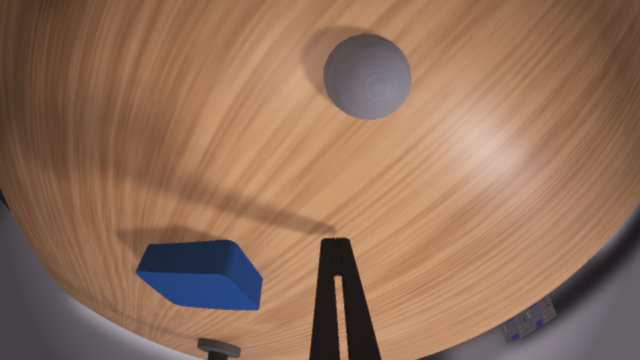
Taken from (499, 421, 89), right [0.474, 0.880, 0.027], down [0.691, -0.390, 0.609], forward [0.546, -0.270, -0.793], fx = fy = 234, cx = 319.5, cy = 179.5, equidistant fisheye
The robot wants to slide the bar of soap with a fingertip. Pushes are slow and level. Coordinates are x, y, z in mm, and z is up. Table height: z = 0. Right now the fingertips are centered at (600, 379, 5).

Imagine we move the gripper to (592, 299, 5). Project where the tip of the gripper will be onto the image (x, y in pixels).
(226, 265)

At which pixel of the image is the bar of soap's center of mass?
(197, 278)

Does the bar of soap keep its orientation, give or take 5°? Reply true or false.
true

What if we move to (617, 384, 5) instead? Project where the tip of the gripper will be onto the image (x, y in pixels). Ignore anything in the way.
(354, 251)

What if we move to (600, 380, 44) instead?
(342, 301)
